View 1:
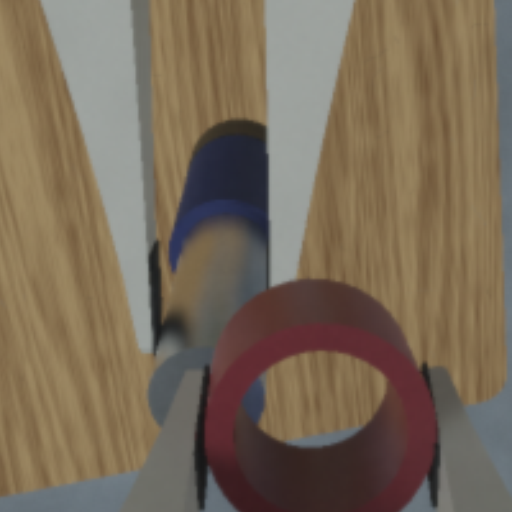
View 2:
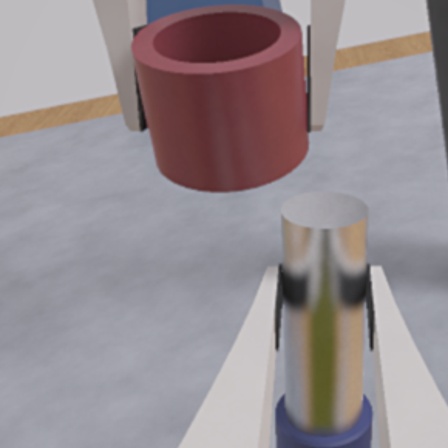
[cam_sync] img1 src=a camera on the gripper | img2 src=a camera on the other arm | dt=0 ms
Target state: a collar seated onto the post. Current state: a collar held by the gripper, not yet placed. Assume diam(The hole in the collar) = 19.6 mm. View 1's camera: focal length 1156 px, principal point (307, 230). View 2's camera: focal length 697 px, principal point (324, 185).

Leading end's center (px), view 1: (312, 375)
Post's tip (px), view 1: (206, 398)
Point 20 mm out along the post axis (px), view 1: (194, 479)
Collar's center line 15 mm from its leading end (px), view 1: (318, 417)
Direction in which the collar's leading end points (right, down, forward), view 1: [-0.05, -0.20, 0.98]
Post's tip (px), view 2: (324, 209)
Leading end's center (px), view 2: (233, 149)
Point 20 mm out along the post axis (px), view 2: (325, 112)
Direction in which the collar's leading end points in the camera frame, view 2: [0.04, 0.82, 0.58]
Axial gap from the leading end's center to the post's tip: 17.9 mm
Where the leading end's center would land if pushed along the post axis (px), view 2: (237, 242)
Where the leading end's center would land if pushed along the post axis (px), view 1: (311, 310)
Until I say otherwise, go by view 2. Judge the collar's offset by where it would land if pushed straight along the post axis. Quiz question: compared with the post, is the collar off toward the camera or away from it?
Toward it
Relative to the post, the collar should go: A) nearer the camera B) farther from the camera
B
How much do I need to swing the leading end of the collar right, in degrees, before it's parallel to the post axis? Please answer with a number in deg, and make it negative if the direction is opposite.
-3
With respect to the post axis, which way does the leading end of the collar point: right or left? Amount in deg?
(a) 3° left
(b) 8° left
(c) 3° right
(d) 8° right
c
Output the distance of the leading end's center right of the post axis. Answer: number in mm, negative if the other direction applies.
-16.5
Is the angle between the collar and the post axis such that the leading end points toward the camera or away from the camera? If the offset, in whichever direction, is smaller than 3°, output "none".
Away
